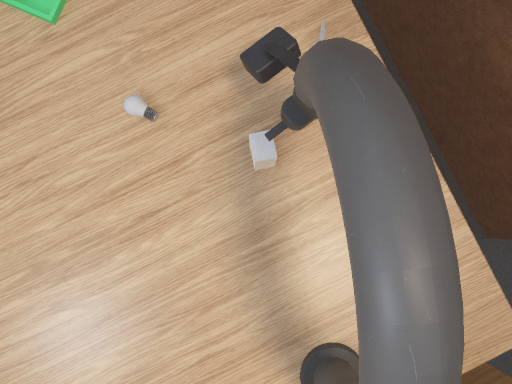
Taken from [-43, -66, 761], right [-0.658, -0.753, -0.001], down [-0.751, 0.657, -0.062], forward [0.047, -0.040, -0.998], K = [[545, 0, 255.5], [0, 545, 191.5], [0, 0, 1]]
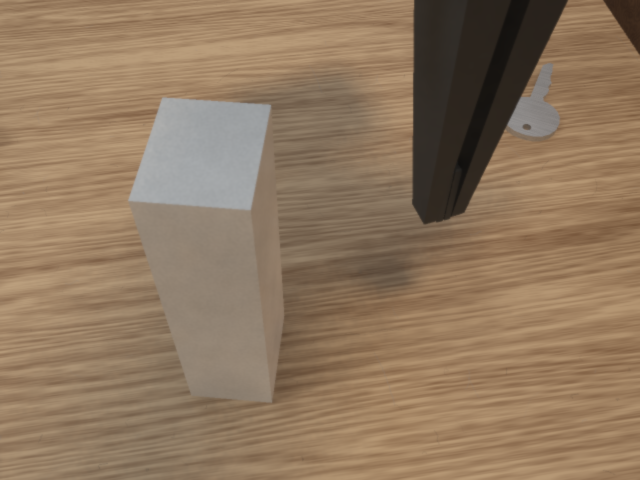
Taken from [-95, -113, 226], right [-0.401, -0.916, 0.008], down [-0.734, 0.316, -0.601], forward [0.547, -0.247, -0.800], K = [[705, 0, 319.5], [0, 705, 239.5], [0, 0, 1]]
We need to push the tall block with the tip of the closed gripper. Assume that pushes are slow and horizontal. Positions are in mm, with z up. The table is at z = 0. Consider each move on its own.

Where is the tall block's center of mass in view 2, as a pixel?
[225, 272]

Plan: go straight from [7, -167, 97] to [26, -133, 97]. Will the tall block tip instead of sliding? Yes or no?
Yes

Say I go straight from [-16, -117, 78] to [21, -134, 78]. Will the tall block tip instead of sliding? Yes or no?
Yes
